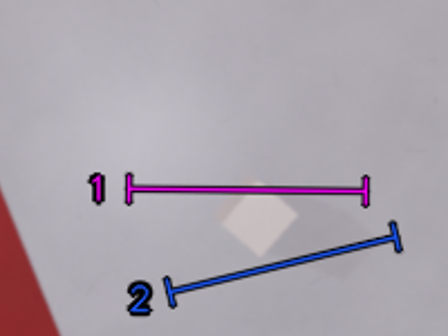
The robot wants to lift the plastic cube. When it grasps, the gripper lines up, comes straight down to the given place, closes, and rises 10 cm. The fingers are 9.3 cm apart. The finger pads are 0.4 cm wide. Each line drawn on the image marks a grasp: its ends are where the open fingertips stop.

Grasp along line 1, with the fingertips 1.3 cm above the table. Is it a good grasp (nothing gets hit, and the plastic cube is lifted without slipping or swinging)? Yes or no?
No
